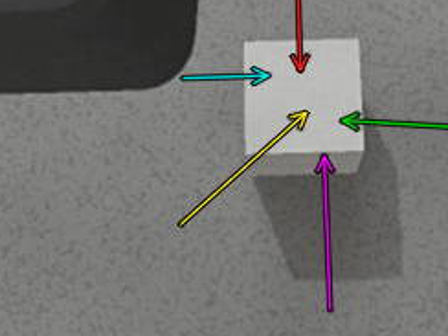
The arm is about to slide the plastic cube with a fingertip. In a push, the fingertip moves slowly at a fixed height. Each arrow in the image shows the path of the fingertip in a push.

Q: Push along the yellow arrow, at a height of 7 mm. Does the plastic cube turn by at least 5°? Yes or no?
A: Yes
